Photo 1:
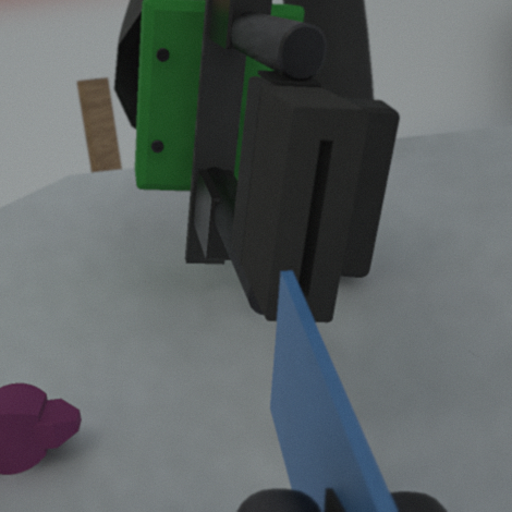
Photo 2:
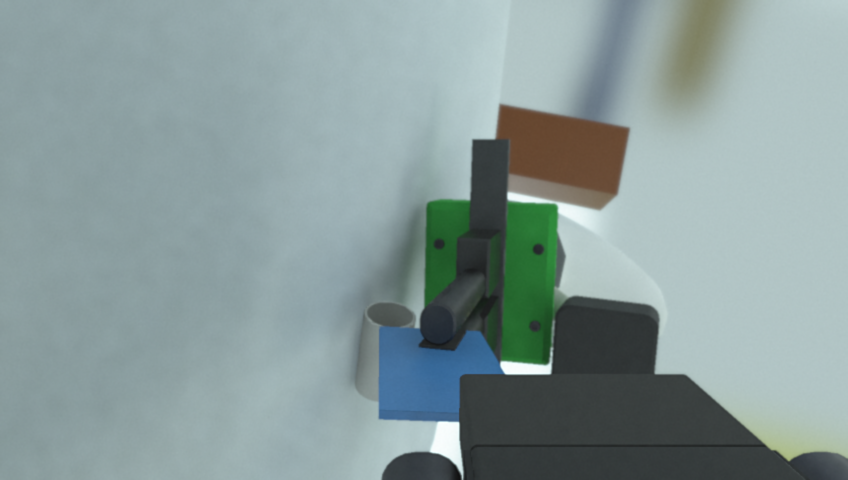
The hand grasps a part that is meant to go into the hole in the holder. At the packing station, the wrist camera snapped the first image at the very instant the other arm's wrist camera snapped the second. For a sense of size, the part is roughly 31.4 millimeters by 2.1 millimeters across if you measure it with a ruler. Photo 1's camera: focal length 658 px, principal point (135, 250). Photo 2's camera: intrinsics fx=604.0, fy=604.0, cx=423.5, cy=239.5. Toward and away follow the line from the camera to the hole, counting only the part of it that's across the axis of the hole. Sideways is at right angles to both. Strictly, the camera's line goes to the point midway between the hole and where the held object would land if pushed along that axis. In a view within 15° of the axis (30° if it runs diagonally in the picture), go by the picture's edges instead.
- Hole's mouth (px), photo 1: (314, 222)
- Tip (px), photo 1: (280, 342)
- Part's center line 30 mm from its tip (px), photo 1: (317, 454)
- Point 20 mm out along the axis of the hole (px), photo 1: (348, 263)
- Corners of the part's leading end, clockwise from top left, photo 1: (280, 270), (292, 270), (280, 407), (269, 407)
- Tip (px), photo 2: (455, 417)
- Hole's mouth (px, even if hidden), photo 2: (573, 409)
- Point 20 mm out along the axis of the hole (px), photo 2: (551, 370)
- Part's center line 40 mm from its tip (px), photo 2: (437, 356)
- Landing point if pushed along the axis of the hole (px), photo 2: (457, 436)
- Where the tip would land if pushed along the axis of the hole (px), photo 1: (271, 322)

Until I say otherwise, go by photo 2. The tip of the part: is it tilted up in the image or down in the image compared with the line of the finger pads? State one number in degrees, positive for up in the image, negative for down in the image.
0

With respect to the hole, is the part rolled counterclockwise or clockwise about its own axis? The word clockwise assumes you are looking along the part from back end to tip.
Counterclockwise

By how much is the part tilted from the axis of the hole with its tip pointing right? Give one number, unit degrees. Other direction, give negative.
+5

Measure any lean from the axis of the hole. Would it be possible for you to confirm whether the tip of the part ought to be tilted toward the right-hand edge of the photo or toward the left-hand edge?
It ought to be tilted toward the left-hand edge.

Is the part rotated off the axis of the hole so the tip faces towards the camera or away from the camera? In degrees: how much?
Towards, 1 deg

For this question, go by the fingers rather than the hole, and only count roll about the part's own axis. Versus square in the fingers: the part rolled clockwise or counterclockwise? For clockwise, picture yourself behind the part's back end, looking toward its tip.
Counterclockwise

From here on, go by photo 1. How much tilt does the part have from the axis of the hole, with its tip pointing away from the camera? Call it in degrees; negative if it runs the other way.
-2
